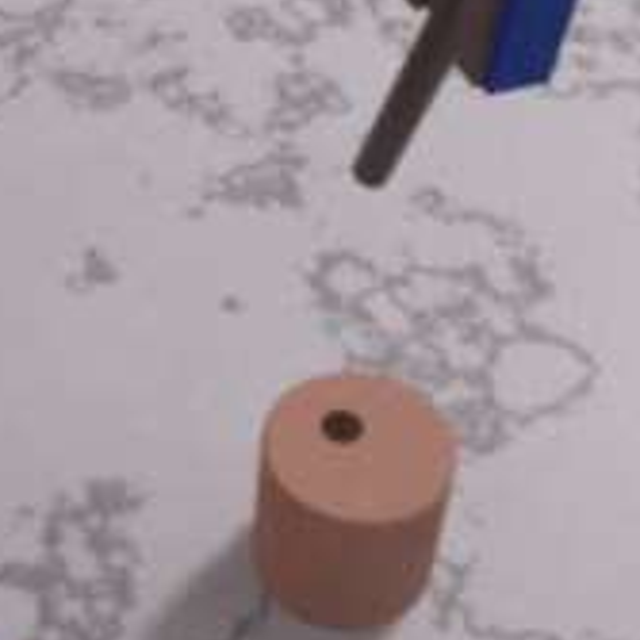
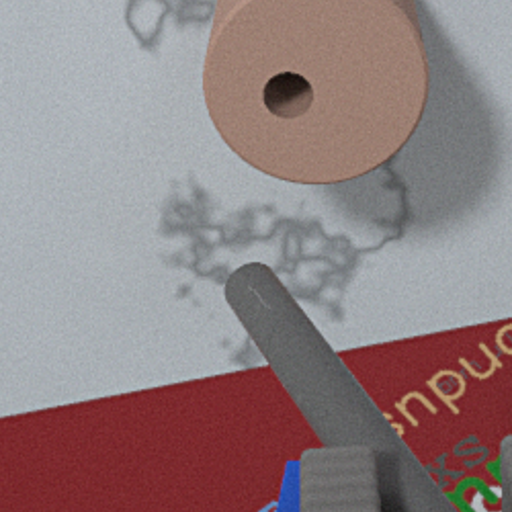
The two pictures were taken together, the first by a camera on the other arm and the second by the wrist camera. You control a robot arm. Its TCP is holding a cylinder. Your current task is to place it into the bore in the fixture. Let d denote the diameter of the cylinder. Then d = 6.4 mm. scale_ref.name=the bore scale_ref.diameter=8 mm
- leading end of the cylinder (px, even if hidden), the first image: (370, 172)
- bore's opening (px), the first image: (342, 426)
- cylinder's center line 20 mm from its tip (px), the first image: (403, 109)
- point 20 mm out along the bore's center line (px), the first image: (352, 353)
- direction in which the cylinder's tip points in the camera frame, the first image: [-0.21, 0.43, 0.88]
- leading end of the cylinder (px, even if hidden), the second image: (248, 285)
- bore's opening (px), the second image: (288, 95)
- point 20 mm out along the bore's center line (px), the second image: (285, 148)
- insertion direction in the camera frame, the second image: [-0.04, -0.35, 0.94]
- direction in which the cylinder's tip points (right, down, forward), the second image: [-0.41, -0.31, 0.86]
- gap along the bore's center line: 58.8 mm
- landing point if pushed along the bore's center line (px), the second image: (265, 94)
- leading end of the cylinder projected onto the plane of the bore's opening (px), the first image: (336, 411)

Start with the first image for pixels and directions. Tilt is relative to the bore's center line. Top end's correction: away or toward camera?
away

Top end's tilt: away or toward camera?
toward

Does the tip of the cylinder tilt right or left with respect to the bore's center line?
left

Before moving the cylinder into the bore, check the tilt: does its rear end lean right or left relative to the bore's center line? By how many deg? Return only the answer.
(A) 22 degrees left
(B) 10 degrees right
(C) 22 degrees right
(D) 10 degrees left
B

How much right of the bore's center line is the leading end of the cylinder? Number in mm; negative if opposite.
-1.4

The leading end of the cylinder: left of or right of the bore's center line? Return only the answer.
left

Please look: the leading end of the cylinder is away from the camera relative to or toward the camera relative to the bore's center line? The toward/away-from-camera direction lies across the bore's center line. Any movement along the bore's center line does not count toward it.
away

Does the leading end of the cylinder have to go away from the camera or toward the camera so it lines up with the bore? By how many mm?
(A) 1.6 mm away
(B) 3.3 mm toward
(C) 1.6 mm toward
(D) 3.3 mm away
B
